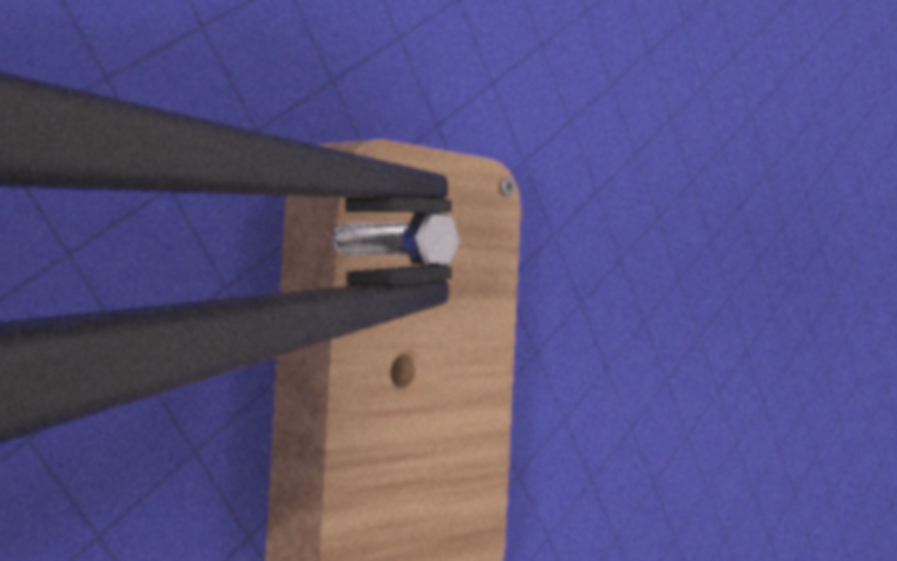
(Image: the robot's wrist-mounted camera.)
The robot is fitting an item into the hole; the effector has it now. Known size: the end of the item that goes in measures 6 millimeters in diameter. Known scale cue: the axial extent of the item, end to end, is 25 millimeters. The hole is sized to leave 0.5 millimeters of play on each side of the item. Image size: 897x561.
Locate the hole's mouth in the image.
(406, 371)

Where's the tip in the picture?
(345, 238)

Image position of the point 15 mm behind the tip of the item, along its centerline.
(401, 239)

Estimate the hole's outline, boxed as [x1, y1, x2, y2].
[393, 354, 419, 389]

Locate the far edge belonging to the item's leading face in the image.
(357, 240)

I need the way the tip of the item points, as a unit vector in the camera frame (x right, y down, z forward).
[-0.82, -0.01, 0.57]

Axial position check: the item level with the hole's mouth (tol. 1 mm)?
yes

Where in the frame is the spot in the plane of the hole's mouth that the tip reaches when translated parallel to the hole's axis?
(344, 238)

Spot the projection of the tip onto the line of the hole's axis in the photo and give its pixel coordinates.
(407, 372)

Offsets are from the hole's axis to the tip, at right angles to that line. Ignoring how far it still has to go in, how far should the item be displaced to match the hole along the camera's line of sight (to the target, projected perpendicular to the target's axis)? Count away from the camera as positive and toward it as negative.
+18.3 mm

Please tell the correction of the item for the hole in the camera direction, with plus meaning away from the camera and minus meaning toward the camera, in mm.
+18.3 mm

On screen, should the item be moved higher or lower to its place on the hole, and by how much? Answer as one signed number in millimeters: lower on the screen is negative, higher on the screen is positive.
-24.9 mm

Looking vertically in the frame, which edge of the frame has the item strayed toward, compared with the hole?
The top edge
